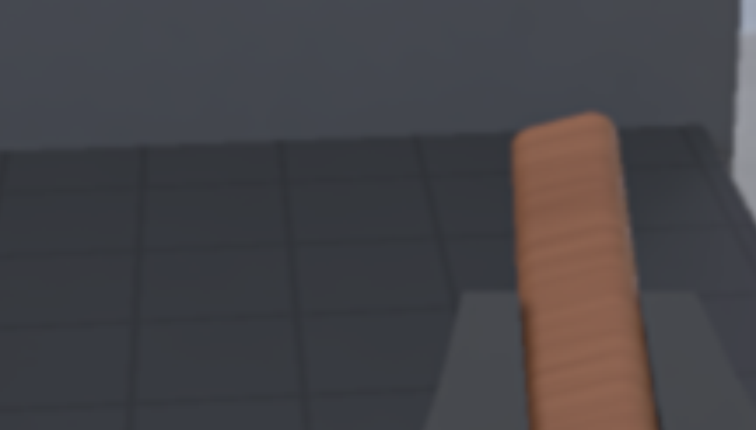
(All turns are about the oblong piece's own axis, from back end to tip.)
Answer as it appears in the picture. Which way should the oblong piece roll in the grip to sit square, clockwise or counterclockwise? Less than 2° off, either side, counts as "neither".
clockwise
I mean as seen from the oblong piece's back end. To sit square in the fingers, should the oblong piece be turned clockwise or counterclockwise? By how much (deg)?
clockwise, 17°
